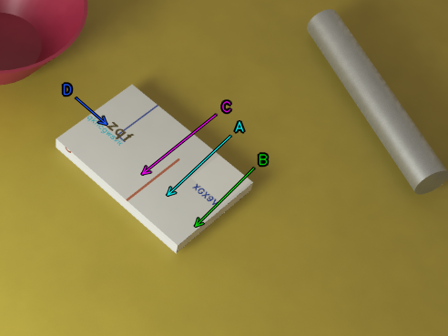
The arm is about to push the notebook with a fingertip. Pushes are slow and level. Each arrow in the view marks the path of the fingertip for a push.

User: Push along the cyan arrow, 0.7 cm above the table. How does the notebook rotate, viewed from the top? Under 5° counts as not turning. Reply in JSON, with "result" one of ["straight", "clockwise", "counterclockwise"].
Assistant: {"result": "clockwise"}
